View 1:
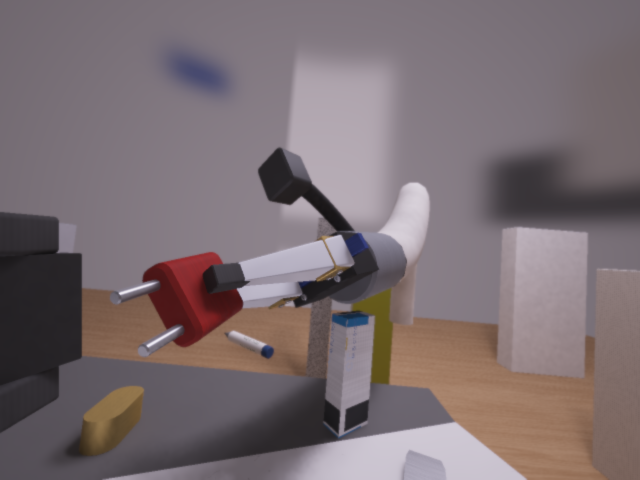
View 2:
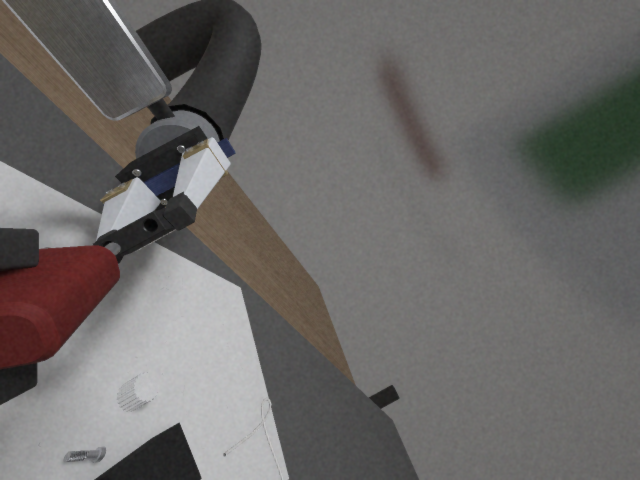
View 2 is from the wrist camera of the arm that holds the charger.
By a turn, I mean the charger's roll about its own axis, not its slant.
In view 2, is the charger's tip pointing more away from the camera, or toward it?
away
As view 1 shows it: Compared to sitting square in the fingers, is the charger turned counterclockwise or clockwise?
clockwise
